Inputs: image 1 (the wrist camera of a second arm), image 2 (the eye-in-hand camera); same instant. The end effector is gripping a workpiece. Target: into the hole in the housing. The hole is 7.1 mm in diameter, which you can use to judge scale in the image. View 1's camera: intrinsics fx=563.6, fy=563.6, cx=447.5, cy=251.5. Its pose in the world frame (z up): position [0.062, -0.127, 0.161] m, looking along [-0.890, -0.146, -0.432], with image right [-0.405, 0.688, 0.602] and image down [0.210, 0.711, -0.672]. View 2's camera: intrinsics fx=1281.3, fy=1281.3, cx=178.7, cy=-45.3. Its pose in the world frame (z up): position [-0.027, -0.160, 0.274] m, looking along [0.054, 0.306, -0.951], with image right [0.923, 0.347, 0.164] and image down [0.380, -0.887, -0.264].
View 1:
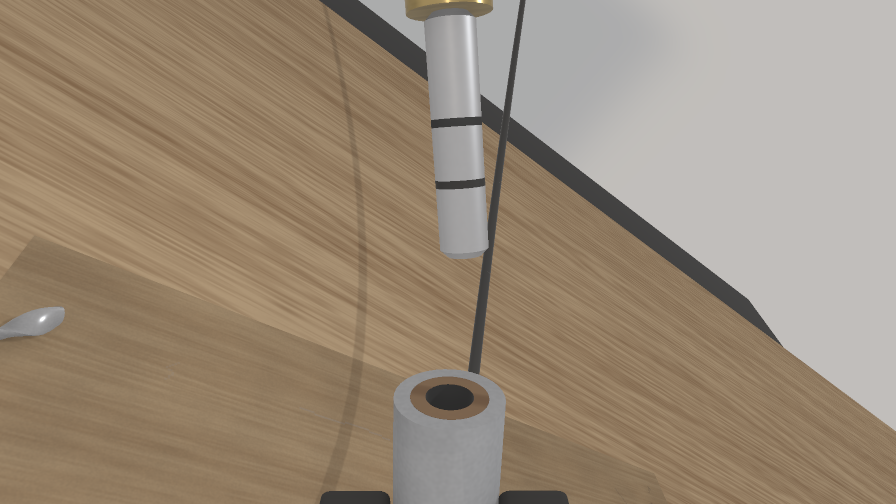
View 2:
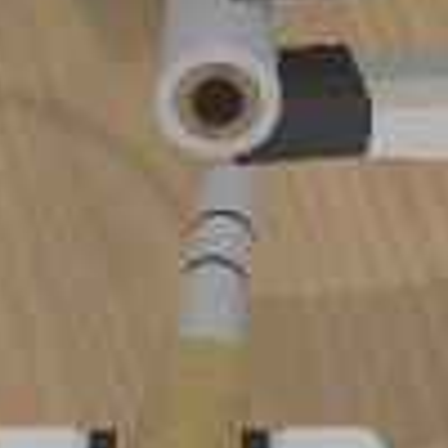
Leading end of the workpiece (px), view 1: [464, 255]
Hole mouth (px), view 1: [449, 396]
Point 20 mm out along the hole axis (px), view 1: [454, 267]
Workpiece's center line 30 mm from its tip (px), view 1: [449, 12]
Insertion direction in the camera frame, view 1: [-0.03, 0.96, 0.29]
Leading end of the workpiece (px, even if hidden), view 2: [231, 182]
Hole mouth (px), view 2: [217, 102]
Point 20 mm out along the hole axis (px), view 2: [215, 181]
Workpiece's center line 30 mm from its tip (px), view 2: [199, 378]
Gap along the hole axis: 22.3 mm
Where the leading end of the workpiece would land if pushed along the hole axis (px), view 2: [231, 93]
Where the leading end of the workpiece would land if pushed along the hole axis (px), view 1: [458, 404]
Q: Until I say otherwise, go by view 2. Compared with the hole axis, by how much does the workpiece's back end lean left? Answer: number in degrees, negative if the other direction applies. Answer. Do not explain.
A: 6
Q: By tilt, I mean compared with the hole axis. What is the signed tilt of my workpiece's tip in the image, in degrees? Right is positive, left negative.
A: 6°
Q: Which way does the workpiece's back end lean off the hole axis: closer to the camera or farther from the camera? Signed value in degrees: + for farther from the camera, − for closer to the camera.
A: 6
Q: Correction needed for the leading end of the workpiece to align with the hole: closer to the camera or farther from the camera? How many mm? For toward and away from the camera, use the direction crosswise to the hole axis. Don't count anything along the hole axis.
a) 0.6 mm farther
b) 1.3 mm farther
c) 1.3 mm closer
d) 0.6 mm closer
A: b
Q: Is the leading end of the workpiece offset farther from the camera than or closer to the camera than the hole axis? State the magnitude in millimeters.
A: Closer, 1.3 mm
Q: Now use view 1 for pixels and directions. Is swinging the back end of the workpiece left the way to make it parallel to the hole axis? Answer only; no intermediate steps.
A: No
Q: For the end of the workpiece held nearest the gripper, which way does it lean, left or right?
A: left
